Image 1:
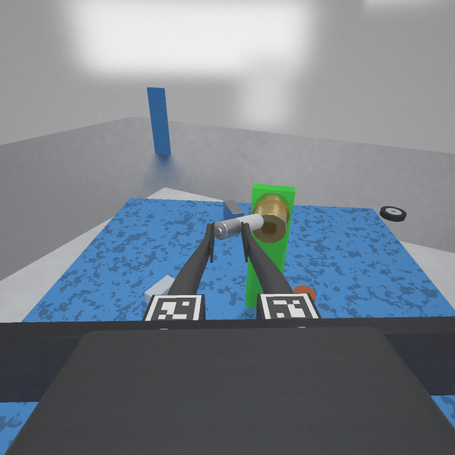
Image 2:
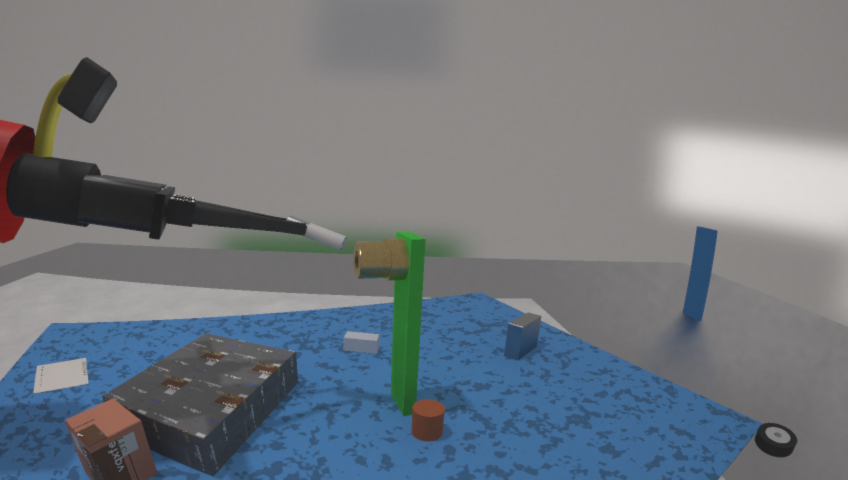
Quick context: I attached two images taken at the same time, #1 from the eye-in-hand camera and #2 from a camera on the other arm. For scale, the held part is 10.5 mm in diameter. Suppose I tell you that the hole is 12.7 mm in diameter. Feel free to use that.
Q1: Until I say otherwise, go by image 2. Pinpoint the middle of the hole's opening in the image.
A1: (356,260)
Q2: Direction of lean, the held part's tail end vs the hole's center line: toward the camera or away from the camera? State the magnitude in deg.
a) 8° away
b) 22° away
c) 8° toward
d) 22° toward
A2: b
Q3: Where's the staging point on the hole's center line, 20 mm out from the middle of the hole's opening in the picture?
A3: (327,261)
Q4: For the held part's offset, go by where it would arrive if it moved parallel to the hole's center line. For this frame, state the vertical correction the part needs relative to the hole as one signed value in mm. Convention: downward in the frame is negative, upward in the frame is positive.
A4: -11 mm
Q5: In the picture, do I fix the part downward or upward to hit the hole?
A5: Fix it downward in the picture.
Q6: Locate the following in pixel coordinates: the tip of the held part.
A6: (344,243)
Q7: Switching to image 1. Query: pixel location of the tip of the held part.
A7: (257,221)
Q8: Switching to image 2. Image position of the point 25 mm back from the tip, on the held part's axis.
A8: (311,231)
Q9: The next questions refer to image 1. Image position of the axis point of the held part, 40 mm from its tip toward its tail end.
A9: (223,230)
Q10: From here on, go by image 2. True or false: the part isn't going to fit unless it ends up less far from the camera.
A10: True
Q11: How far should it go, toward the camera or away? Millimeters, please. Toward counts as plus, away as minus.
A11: +6 mm
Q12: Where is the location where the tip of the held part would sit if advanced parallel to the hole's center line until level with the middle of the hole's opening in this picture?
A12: (354,243)
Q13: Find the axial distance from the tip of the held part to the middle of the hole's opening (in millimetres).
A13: 7 mm
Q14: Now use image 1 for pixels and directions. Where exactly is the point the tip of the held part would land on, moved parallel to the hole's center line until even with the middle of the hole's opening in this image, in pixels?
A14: (258,216)
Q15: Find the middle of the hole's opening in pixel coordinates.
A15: (268,229)
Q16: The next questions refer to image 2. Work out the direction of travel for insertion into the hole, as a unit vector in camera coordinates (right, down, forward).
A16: [0.94, -0.01, 0.34]
